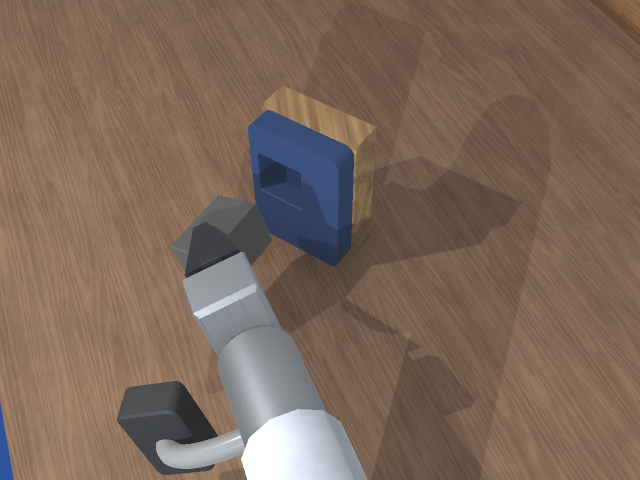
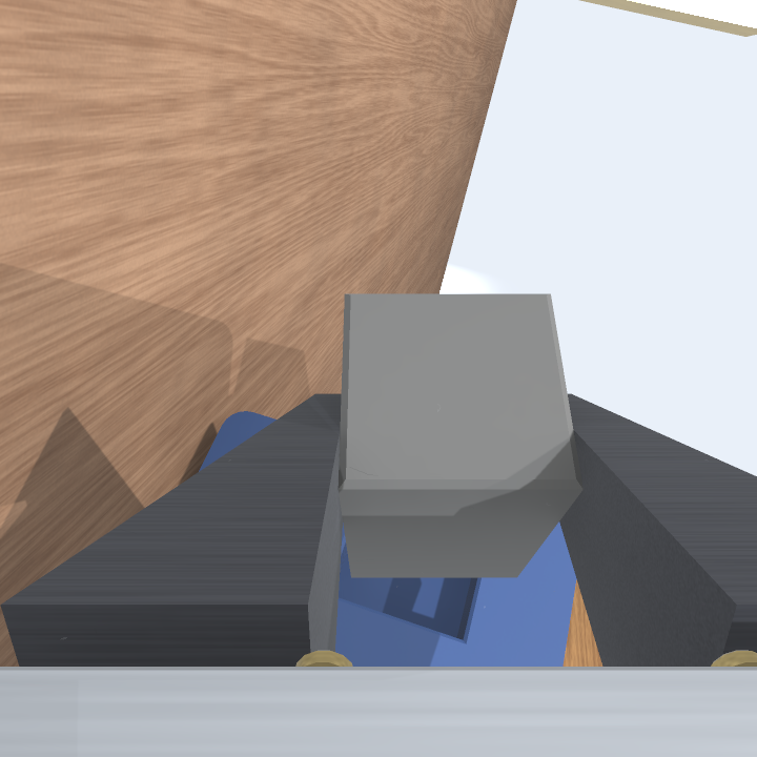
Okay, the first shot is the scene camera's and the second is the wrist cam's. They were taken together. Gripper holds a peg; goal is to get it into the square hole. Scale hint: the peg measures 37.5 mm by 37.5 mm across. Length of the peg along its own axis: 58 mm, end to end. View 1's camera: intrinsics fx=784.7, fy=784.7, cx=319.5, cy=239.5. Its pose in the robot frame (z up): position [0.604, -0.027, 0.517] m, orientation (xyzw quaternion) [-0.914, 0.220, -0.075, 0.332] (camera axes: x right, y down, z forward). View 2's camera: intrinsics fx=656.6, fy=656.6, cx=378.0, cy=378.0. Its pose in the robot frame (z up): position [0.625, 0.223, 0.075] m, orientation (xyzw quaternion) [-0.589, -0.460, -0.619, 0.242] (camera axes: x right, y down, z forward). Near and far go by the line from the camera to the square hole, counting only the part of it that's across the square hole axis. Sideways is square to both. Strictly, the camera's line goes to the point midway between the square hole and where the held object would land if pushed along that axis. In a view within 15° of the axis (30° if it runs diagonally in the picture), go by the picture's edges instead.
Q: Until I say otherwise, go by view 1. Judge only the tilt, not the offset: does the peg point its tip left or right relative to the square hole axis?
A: Left
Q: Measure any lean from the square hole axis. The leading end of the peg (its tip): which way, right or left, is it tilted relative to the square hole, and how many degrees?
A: Left, 3°
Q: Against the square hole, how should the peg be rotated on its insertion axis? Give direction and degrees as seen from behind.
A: Clockwise 18°
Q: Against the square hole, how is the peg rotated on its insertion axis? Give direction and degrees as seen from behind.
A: Anticlockwise 18°
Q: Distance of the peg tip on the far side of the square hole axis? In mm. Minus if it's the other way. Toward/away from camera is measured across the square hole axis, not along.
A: -0.6
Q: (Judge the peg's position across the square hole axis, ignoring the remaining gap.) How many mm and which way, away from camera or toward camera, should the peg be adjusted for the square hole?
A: 0.6 mm away from the camera.
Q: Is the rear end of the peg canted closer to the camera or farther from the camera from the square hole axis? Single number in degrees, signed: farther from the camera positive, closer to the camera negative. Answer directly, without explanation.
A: 1
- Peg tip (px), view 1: [246, 216]
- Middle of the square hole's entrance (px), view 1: [279, 181]
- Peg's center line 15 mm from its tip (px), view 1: [234, 230]
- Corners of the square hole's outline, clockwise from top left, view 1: [256, 152], [299, 173], [301, 209], [260, 189]
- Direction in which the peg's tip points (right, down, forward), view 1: [0.54, -0.68, 0.50]
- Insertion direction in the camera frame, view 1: [0.56, -0.64, 0.52]
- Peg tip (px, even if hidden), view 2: [430, 500]
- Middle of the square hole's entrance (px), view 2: [414, 549]
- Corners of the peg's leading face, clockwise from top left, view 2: [359, 434], [496, 434], [510, 573], [356, 573]
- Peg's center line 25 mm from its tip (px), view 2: [438, 459]
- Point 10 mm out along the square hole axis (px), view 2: [417, 538]
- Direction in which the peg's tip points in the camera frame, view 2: [0.00, 0.50, 0.86]
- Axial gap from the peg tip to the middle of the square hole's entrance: 43.3 mm
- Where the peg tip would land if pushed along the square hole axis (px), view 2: [413, 552]
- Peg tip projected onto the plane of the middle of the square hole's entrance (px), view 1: [280, 182]
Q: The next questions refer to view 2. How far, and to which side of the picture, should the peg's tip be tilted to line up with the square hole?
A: 2° to the left
